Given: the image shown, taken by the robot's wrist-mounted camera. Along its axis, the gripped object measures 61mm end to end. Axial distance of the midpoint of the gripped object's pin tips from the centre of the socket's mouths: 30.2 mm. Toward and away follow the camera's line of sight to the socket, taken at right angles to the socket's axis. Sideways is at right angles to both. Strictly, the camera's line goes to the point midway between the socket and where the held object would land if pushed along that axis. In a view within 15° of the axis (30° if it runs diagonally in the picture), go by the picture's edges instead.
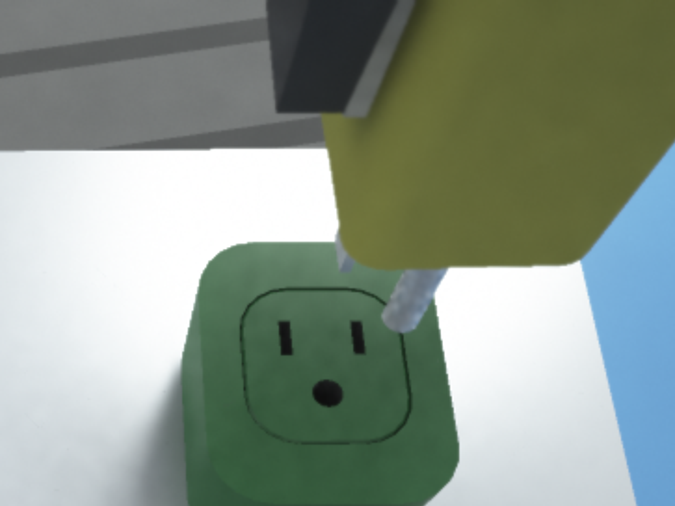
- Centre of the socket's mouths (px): (324,363)
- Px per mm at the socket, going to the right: 5.8
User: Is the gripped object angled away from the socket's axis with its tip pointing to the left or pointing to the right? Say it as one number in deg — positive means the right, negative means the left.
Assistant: 3
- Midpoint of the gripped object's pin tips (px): (392,284)
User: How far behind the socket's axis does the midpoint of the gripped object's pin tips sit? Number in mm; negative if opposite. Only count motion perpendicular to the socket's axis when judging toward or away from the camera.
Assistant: -5.4
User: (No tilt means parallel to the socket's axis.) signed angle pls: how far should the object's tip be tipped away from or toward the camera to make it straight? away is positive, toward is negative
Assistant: +2°
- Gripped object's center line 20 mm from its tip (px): (451,166)
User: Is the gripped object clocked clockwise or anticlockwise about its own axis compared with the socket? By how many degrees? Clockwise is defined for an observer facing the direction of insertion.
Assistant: 0 deg
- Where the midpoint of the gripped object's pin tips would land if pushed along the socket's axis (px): (328,395)
